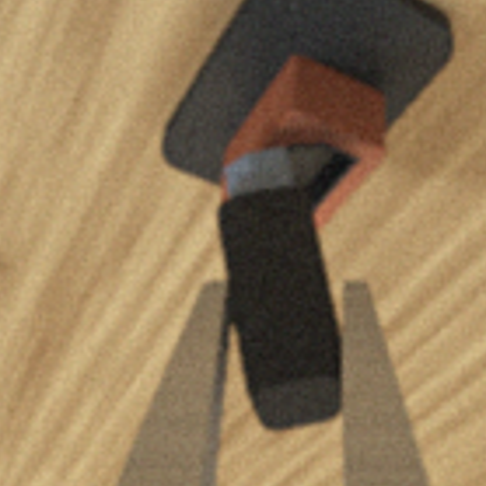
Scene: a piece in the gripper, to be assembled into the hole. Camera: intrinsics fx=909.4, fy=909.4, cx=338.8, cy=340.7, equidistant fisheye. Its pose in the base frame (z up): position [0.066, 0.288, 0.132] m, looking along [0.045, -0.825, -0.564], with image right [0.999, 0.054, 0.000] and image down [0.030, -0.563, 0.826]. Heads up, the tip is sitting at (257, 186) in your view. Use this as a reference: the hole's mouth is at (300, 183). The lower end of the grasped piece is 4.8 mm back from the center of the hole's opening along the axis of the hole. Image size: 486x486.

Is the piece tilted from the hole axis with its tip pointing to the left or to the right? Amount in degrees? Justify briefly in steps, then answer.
Tip at (257, 186)
30 mm back along its center line: (288, 344)
If it were straight, that would be at (246, 333)
The difference has a component of 42.5 px to the right
At about 6.7 px/mm, that's 42.5 / 6.7 = 6.3 mm
Its tail end leans asin(6.3 / 30) = 12° that way, so its tip points to the left
So: 12 degrees left
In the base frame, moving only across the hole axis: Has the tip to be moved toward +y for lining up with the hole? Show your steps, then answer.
Move to the right ≈ 7.3 mm, along [1.00, -0.04, 0.00]
Move away from the viewer ≈ 3.5 mm, along [-0.04, -1.00, 0.00]
y: 7.3 × -0.04 + 3.5 × -1.0 = -3.8 mm
So: no
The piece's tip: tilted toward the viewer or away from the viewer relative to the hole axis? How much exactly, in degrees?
7 degrees toward
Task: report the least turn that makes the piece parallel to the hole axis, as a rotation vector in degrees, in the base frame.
[-8, -12, 0]
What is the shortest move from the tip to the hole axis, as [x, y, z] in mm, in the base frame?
[7.1, -3.8, 0.0]
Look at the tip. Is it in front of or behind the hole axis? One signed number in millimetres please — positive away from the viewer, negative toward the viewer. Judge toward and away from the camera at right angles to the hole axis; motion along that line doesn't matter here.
-3.5
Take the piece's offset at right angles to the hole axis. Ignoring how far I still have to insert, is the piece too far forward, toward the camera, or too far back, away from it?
It's too far forward.
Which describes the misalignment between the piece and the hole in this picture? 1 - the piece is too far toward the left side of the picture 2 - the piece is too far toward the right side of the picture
1
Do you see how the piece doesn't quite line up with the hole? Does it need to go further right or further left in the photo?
It needs to go further right.
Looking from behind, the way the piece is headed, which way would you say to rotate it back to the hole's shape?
Clockwise.
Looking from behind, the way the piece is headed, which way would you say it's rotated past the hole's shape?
Counterclockwise.
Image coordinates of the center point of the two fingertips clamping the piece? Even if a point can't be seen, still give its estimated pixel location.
(286, 298)
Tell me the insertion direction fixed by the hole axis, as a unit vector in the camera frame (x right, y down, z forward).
[0.00, -0.83, 0.56]
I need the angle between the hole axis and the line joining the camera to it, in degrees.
46
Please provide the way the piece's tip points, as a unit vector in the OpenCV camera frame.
[-0.20, -0.88, 0.43]
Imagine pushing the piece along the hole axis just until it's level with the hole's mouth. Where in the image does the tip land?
(259, 166)
